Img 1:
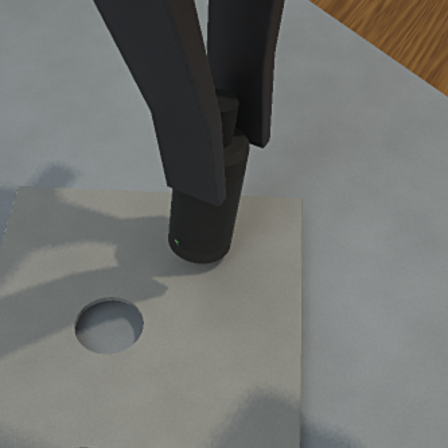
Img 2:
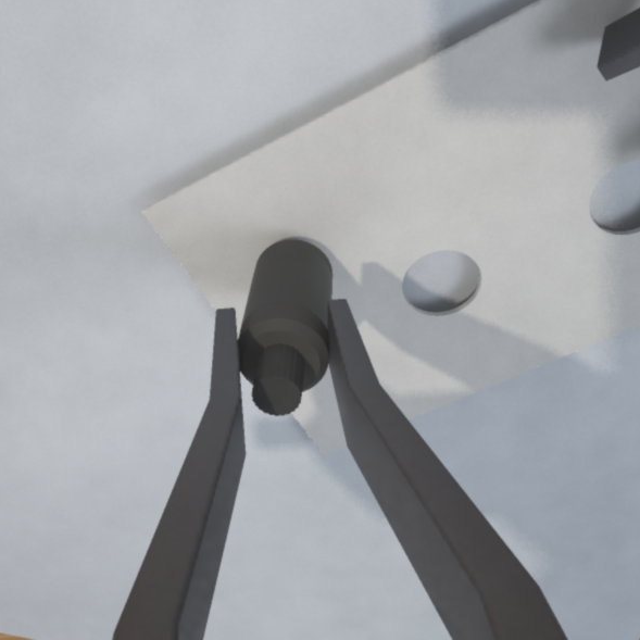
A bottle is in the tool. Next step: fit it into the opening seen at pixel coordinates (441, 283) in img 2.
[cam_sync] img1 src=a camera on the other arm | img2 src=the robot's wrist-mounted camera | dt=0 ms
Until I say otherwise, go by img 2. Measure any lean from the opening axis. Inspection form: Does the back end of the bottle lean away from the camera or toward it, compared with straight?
The back end leans 5° toward the camera.

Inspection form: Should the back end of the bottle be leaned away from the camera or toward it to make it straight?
The back end should be leaned 5° away from the camera.

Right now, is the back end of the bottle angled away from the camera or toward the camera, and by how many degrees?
Toward the camera, 5 degrees

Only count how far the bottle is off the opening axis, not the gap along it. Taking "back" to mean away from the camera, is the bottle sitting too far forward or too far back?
too far forward

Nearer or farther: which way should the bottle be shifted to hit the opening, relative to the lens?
Farther

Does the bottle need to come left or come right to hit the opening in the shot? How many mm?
Right, 40.5 mm

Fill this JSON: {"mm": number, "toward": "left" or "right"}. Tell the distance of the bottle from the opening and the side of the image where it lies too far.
{"mm": 40.5, "toward": "left"}

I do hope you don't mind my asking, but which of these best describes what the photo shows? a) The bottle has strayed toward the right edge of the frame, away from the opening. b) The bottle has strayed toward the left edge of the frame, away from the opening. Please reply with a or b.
b

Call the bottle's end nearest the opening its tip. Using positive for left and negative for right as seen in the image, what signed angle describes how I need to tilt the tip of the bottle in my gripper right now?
5°
